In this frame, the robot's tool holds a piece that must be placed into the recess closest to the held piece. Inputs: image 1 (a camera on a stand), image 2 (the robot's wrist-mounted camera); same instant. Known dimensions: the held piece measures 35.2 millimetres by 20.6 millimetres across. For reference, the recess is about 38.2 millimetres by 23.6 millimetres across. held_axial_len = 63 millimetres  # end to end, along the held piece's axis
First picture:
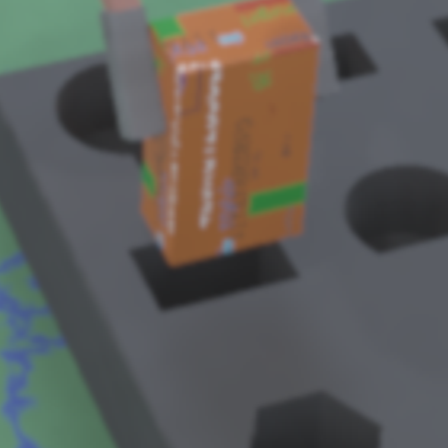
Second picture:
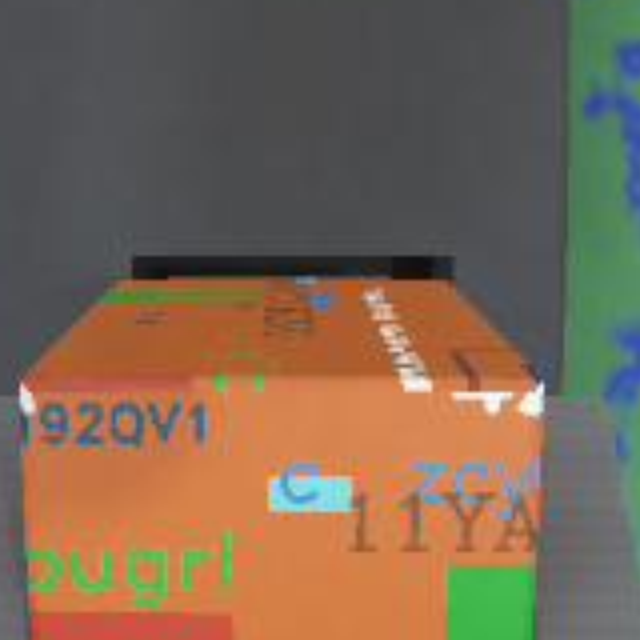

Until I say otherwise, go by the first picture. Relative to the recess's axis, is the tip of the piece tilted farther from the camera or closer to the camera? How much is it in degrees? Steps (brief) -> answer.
Tip at (220, 224)
50 mm back along its center line: (231, 73)
If it were straight, that would be at (231, 74)
The difference has a component of 1.1 px farther from the camera
At about 2.71 px/mm, that's 1.1 / 2.71 = 0.4 mm
Its rear end leans asin(0.4 / 50) = 0° that way
=> 0°
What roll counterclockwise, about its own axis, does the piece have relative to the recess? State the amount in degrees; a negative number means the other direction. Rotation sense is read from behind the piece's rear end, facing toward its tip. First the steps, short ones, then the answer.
Across its tip, its midline runs from (158, 239) to (282, 209)
Matched to the recess, that would run from (158, 239) to (282, 209)
So it's rolled about 0°
=> 0
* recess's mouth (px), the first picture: (213, 263)
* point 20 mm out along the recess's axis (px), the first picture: (217, 206)
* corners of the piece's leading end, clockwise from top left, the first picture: (144, 214), (267, 185), (297, 234), (172, 265)
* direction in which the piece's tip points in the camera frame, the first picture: [-0.02, 0.79, 0.61]
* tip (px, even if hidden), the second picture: (282, 370)
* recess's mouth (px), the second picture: (292, 353)
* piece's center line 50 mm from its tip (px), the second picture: (281, 482)
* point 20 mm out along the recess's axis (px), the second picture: (293, 382)
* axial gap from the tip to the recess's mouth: 13.6 mm
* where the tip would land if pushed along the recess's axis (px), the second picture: (282, 352)
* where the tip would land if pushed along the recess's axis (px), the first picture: (218, 263)
